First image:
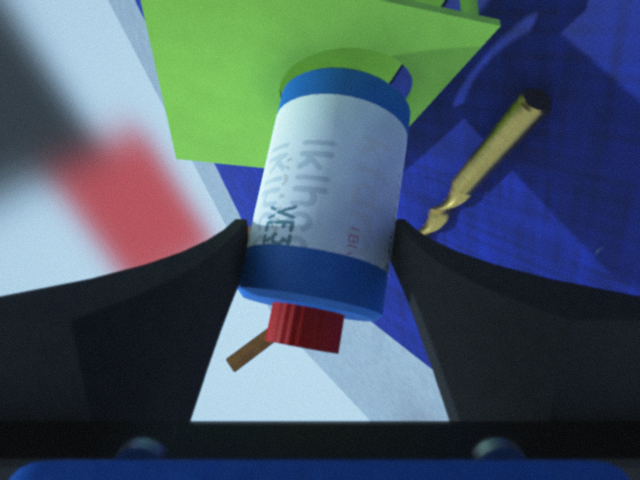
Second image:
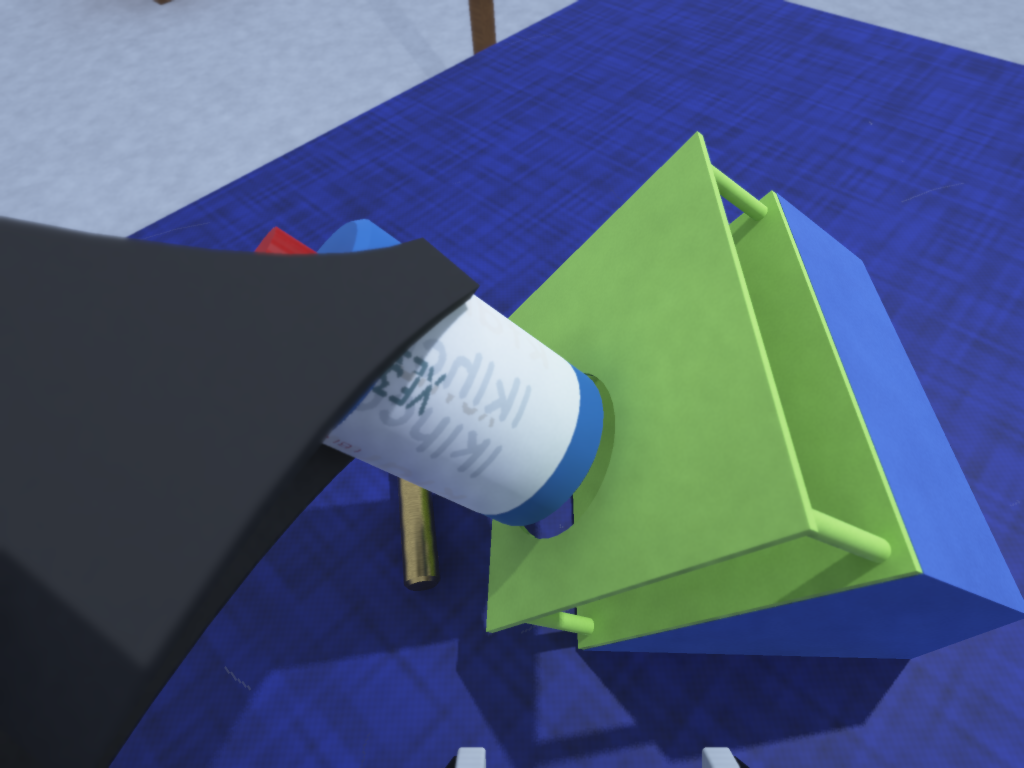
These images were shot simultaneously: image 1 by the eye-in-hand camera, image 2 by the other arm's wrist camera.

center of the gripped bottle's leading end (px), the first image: (345, 106)
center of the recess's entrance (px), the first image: (345, 94)
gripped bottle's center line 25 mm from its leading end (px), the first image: (334, 168)
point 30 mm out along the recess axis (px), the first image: (346, 169)
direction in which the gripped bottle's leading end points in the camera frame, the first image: [0.18, -0.96, 0.24]
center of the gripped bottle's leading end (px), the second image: (541, 446)
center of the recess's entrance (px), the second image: (556, 452)
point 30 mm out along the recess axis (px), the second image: (466, 419)
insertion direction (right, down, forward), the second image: [0.83, 0.35, 0.44]
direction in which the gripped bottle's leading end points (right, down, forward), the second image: [0.72, 0.46, 0.53]
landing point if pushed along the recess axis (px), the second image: (556, 452)
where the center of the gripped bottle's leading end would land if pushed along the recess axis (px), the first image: (345, 94)
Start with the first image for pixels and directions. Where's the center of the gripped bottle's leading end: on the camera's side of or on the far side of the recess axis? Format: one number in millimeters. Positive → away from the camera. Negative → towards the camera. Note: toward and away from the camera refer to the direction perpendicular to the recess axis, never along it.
0
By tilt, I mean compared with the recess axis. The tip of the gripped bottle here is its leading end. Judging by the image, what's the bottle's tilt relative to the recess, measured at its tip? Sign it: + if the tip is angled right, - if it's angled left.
10°
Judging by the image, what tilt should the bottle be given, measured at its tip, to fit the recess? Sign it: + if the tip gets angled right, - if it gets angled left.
-10°
